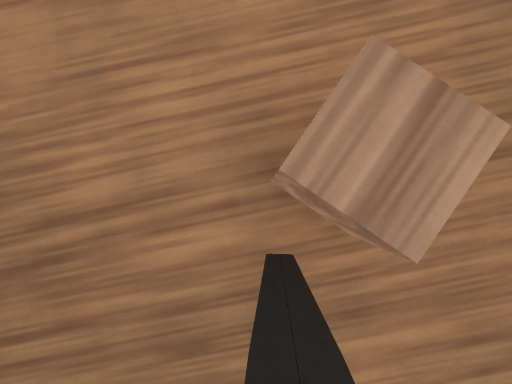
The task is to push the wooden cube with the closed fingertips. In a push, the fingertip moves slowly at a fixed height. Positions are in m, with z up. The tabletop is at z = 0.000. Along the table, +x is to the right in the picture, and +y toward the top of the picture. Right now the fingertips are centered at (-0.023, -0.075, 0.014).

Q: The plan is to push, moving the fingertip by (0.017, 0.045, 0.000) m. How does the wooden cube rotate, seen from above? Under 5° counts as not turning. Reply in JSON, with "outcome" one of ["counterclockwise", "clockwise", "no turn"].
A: {"outcome": "clockwise"}

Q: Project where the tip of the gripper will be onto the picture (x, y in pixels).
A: (312, 166)

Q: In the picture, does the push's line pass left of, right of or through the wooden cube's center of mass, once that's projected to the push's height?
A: Left of it
